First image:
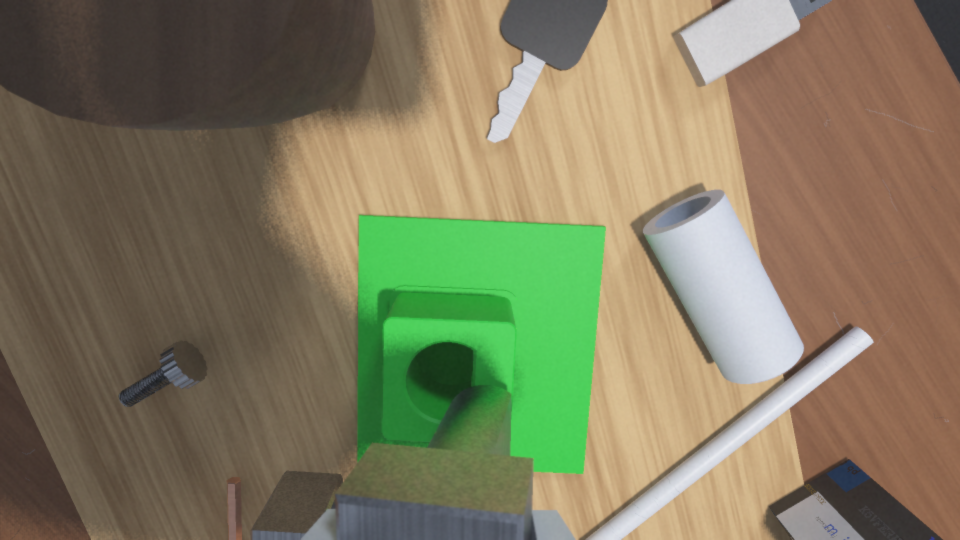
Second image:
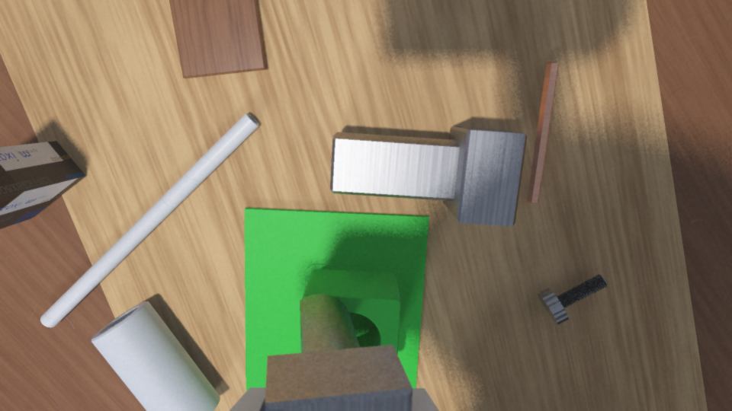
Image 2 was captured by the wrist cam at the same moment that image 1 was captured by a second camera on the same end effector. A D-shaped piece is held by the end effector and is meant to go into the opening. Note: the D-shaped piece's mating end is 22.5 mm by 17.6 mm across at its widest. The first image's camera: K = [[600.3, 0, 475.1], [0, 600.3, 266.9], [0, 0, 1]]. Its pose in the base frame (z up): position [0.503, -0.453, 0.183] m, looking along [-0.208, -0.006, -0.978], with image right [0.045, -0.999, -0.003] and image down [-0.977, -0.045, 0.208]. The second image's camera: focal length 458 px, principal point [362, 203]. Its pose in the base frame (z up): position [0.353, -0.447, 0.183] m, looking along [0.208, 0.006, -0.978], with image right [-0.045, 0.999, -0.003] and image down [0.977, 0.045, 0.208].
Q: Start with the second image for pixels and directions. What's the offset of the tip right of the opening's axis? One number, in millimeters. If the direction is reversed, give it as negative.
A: -12.1
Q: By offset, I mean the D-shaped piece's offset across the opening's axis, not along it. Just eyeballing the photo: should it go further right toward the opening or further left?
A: It should go further right.
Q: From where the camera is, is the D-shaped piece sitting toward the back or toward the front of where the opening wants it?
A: front
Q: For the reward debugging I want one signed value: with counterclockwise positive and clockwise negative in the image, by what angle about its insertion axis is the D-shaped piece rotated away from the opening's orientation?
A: 2°
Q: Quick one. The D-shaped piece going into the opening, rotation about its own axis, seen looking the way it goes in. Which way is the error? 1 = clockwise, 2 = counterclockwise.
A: 2
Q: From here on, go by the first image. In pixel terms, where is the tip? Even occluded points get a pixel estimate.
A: [487, 422]
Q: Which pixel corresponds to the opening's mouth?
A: [447, 383]
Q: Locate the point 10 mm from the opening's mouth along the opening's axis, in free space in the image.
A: [445, 398]
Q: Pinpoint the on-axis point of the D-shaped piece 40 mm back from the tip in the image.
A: [457, 508]
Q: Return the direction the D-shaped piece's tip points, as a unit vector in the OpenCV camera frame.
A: [0.18, -0.19, 0.97]
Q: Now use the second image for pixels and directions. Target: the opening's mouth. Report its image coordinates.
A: [349, 342]
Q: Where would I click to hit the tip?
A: [318, 321]
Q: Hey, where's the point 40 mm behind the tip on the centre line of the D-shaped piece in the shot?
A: [330, 391]
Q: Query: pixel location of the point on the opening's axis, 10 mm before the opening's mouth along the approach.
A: [348, 357]
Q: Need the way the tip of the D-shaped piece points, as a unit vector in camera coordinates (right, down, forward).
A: [-0.17, -0.22, 0.96]
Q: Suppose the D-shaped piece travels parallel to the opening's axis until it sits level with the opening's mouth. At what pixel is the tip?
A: [319, 317]
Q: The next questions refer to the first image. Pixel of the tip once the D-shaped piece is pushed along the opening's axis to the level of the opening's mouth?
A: [487, 416]
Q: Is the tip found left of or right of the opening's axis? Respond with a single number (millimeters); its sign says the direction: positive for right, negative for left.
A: 11.2
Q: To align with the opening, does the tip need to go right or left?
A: Left
